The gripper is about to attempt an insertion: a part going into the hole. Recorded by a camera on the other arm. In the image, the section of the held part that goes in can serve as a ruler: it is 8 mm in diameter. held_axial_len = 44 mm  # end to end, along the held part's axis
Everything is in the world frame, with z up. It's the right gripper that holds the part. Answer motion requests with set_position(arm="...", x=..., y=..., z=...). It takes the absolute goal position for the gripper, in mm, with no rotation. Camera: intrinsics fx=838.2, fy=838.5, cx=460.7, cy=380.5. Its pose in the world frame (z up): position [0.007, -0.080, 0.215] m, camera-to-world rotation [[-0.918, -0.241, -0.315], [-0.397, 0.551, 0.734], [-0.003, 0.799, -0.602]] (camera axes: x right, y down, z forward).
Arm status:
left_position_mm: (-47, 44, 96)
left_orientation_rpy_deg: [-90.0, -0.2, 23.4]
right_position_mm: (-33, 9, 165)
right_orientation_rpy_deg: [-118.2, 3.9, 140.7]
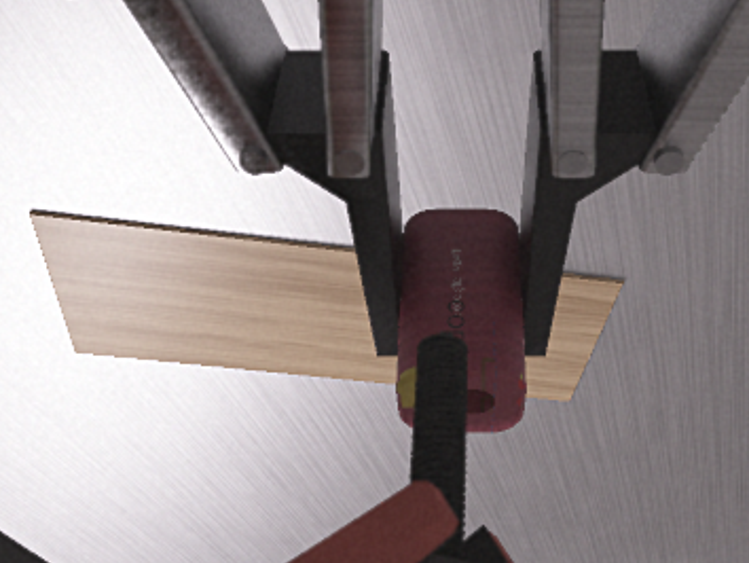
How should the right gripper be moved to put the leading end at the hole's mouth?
set_position(arm="right", x=-49, y=34, z=154)
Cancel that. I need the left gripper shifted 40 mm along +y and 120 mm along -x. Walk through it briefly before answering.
Now at (-47, 44, 96)
Move by (-120, 40, 0)
x: -47 - 120 = -167
y: 44 + 40 = 84
z: 96 + 0 = 96
Final answer: set_position(arm="left", x=-167, y=84, z=96)
